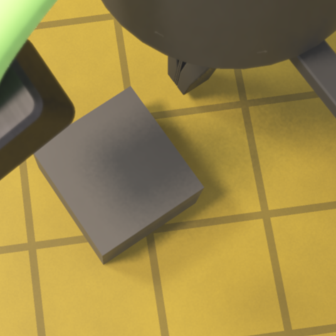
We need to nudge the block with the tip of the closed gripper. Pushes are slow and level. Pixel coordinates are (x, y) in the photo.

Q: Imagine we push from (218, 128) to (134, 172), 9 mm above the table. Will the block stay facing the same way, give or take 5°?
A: Yes.
